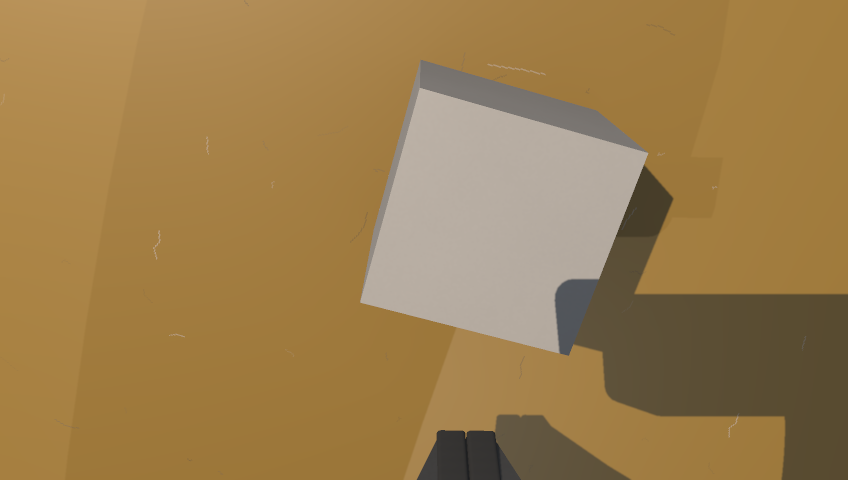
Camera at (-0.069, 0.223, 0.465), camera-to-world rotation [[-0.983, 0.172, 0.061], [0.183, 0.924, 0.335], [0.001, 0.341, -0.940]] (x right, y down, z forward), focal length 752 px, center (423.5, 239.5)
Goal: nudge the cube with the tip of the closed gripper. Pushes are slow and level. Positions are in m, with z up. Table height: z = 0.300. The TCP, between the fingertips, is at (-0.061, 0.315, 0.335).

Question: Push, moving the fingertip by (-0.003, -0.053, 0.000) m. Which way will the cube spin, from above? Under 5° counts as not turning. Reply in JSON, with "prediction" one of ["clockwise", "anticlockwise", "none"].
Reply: {"prediction": "clockwise"}
